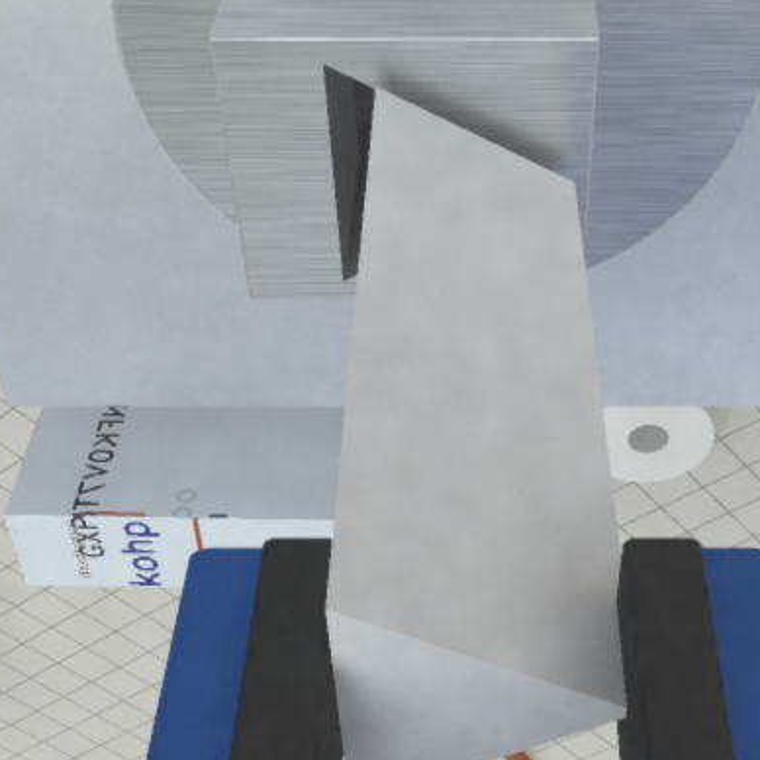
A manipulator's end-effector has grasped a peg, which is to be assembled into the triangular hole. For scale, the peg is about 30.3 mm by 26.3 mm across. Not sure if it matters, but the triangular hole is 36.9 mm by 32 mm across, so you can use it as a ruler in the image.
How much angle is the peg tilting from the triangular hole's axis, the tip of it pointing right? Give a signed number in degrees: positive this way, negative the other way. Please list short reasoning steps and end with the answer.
Tip at (446, 183)
50 mm back along its center line: (442, 451)
If it were straight, that would be at (436, 458)
The difference has a component of 6.1 px right
At about 9.41 px/mm, that's 6.1 / 9.41 = 0.6 mm
Its rear end leans asin(0.6 / 50) = 1° that way, so its tip points left
So: -1
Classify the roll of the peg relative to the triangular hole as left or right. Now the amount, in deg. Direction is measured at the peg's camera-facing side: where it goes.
0°
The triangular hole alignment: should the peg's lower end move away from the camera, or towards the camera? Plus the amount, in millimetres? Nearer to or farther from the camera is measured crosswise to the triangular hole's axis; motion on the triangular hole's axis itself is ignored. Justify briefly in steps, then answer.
Tip at (446, 183), triangular hole at (410, 180)
Gap along the axis ≈ 3.1 mm
Pushed straight in, it lands at (446, 170)
Its miss has a component of 12.0 px towards the camera
Scale that way ≈ 5.91 px/mm
Offset = 12.0 / 5.91 = 2.0 mm
So: 2.0 mm away
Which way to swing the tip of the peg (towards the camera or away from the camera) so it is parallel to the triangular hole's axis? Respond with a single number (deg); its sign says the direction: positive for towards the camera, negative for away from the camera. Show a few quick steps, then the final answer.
If it were straight, the peg would be seen about 36° from end-on
It's seen about 35° from end-on
Its rear end leans 36 - 35 = 1° towards the camera, so its tip points away from the camera
So: +1
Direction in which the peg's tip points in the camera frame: [-0.01, -0.64, 0.77]
